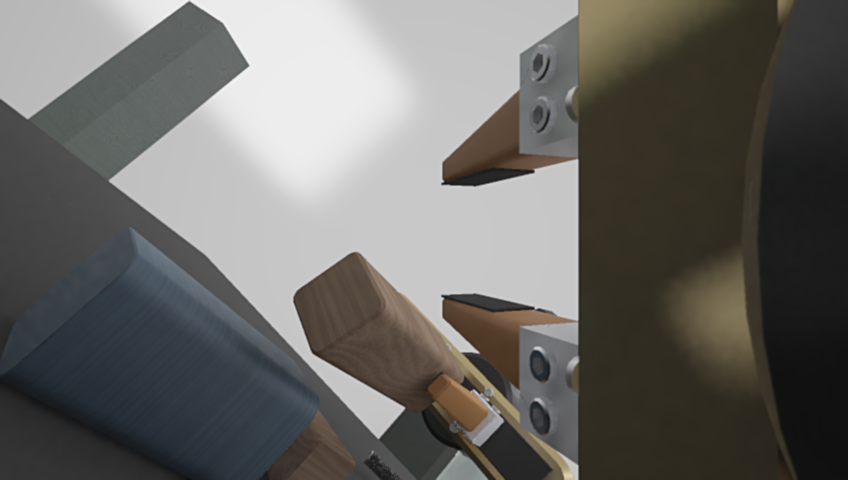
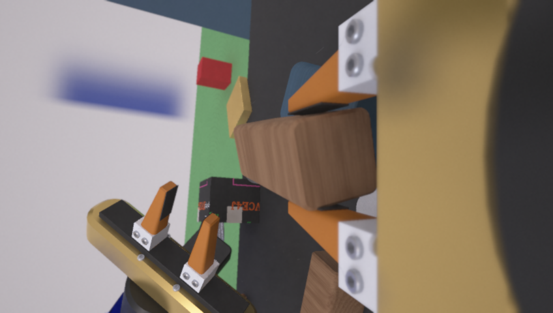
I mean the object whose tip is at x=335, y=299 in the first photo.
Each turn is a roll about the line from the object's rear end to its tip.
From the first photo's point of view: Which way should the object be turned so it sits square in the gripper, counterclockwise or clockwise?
counterclockwise

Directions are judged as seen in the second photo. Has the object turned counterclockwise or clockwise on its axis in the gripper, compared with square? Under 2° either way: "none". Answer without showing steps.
counterclockwise
